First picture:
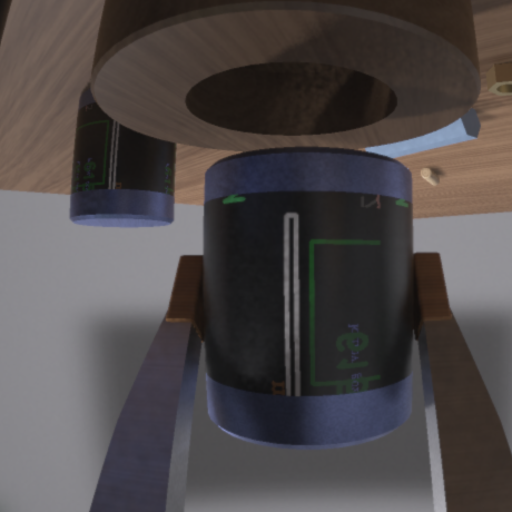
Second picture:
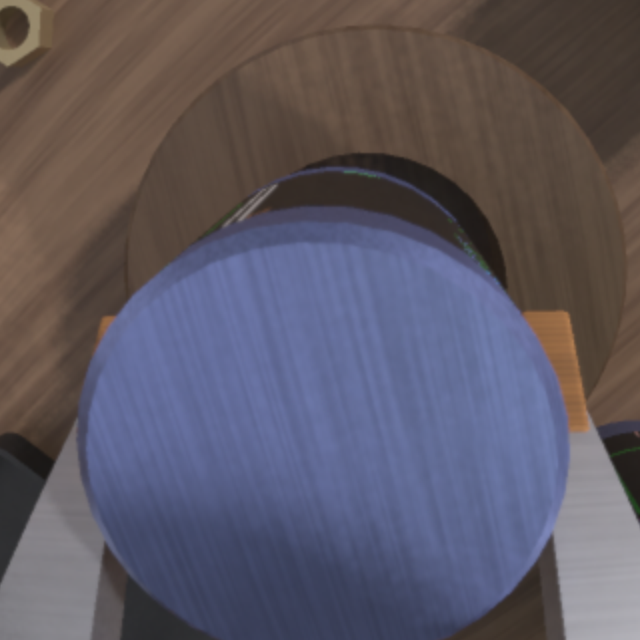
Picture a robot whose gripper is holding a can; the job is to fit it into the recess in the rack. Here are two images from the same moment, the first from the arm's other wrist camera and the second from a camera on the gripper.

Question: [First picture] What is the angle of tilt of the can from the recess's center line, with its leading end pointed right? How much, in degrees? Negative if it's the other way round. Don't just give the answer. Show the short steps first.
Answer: Leading end at [308, 171]
50 mm back along its center line: [308, 339]
If it were straight, that would be at [310, 339]
The difference has a component of 1.6 px left
At about 3.37 px/mm, that's 1.6 / 3.37 = 0.5 mm
Its back end leans asin(0.5 / 50) = 1° that way, so its leading end points right
Answer: +1
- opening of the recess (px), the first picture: [291, 106]
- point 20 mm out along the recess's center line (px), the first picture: [290, 169]
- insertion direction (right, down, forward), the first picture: [-0.01, -1.00, 0.04]
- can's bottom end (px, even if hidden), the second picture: [339, 315]
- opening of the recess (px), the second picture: [366, 294]
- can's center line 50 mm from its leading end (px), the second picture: [327, 407]
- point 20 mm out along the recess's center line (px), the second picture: [365, 317]
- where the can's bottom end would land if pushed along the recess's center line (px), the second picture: [343, 292]
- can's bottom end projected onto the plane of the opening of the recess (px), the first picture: [308, 106]
